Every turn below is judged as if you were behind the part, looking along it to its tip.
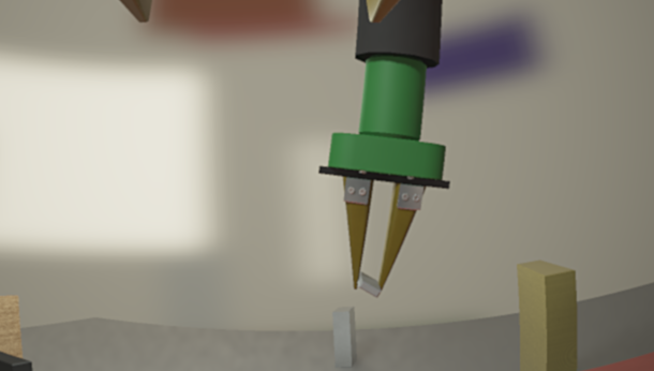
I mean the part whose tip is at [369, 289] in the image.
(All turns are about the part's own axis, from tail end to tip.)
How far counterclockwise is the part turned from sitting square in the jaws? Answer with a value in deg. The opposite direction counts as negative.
23
